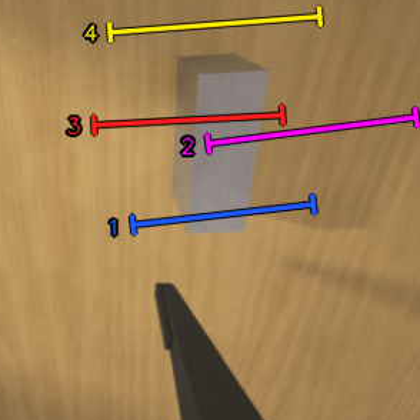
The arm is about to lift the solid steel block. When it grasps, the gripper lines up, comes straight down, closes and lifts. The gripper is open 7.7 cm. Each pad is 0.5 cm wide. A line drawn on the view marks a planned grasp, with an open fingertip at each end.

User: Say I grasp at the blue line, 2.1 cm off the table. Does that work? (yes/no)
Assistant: yes
